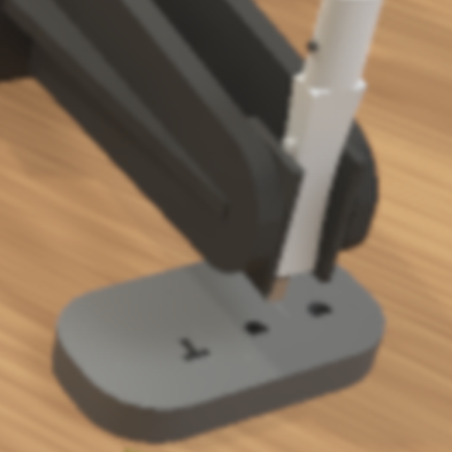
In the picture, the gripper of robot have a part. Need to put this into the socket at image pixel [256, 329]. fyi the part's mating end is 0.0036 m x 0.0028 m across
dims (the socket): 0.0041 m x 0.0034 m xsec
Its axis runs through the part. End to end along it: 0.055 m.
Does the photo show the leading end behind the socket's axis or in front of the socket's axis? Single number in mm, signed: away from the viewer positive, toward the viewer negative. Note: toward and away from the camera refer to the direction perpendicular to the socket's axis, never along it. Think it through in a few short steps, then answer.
Leading end at (272, 297), socket at (256, 329)
Gap along the axis ≈ 12.0 mm
Pushed straight in, it lands at (256, 354)
Its miss has a component of 24.1 px toward the viewer
Scale that way ≈ 3.85 px/mm
Offset = 24.1 / 3.85 = 6.3 mm
Answer: -6.3
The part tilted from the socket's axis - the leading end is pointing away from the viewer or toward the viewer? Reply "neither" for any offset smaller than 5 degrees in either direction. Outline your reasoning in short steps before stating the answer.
Leading end at (272, 297)
50 mm back along its center line: (347, 20)
If it were straight, that would be at (348, 22)
The difference has a component of 2.0 px away from the viewer
At about 3.49 px/mm, that's 2.0 / 3.49 = 0.6 mm
Its top leans asin(0.6 / 50) = 1° that way, so its leading end points toward the viewer
Answer: neither
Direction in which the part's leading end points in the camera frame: [-0.06, 0.78, 0.63]
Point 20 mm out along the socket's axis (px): (282, 233)
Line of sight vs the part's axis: 53 degrees
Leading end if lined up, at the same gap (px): (271, 272)
